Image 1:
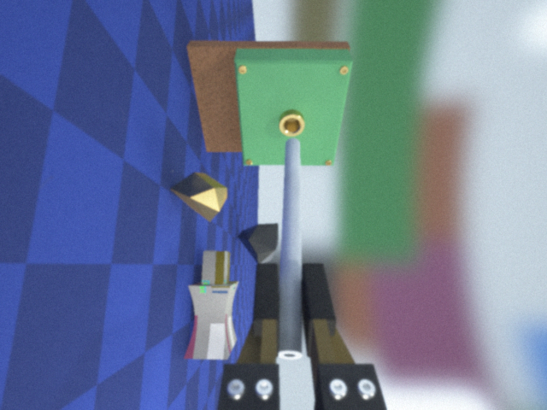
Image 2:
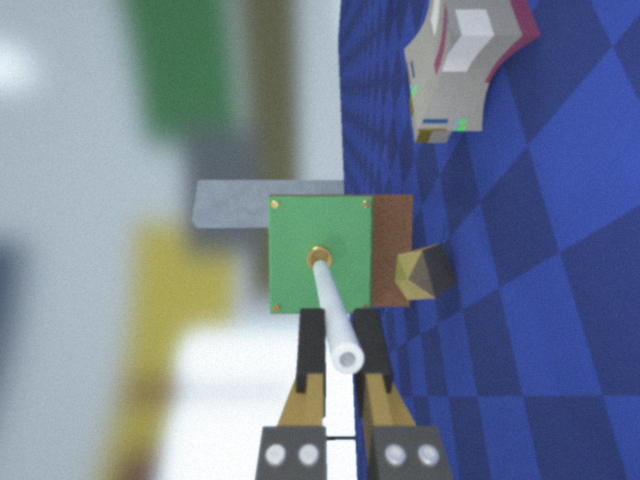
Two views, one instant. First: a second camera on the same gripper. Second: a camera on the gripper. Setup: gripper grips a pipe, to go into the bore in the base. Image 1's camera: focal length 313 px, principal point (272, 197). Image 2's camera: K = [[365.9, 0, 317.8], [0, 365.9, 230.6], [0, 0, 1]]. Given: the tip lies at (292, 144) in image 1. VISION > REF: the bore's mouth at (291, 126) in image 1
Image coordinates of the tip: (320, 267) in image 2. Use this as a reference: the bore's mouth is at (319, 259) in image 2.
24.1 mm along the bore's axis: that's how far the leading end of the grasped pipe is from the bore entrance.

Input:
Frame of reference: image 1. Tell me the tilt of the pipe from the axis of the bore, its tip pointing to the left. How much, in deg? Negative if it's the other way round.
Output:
-2
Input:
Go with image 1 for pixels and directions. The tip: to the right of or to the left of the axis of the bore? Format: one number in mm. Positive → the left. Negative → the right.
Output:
0.1
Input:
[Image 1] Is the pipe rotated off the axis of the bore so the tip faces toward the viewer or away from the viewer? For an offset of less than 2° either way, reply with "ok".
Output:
ok
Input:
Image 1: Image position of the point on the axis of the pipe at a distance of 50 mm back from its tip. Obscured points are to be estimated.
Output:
(291, 195)
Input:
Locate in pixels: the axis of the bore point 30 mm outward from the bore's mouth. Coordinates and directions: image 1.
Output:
(293, 150)
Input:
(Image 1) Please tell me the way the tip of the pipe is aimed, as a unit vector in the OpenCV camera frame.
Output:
[0.05, -0.73, 0.68]
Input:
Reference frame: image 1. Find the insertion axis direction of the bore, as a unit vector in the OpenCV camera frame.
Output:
[0.01, -0.72, 0.70]
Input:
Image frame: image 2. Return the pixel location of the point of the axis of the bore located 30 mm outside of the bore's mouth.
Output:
(320, 268)
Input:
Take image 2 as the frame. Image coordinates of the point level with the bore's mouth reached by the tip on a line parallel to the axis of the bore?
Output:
(320, 260)
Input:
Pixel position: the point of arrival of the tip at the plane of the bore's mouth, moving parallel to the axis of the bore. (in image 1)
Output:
(291, 125)
